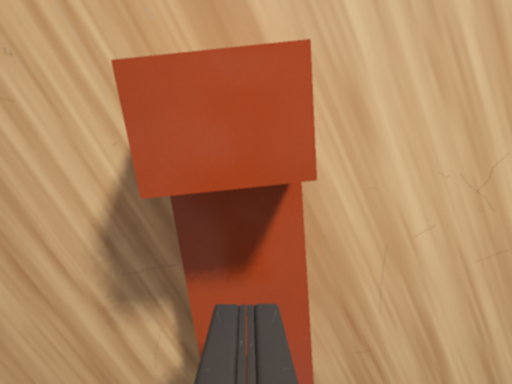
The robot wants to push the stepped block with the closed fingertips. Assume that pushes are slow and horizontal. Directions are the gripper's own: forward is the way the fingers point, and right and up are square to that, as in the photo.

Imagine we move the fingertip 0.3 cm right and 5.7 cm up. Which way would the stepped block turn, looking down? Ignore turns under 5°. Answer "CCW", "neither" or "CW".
neither

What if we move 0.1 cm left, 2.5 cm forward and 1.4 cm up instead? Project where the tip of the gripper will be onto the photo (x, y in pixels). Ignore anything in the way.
(245, 251)

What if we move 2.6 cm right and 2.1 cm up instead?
(338, 267)
